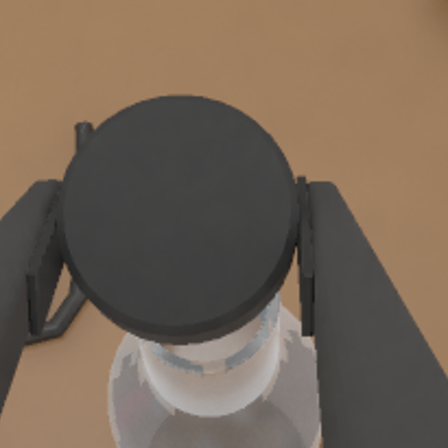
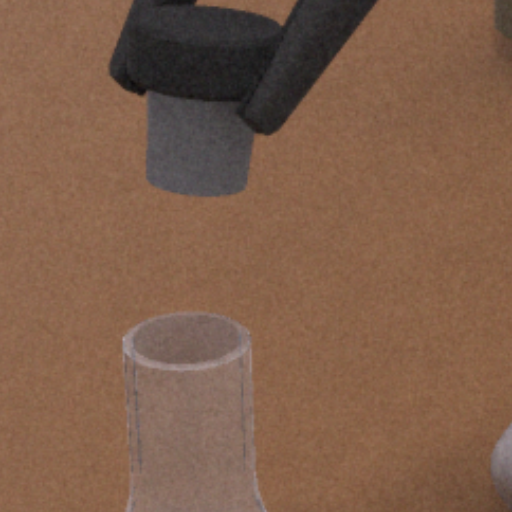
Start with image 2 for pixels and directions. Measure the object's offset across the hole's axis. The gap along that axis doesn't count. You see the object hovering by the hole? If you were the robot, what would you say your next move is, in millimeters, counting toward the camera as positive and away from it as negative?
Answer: +2.5 mm
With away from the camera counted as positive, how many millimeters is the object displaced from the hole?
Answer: 2.5 mm
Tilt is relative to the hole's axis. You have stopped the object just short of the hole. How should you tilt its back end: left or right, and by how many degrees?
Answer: Left, 7°
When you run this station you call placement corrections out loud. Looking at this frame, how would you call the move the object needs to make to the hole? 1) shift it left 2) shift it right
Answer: 1
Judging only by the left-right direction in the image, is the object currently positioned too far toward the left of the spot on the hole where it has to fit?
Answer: No
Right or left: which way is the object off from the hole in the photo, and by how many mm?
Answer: Right, 3.0 mm
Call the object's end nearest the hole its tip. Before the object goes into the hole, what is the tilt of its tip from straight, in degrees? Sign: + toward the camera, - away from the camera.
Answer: +7°
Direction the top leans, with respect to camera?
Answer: Away from the camera.
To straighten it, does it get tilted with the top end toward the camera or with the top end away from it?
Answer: Top toward
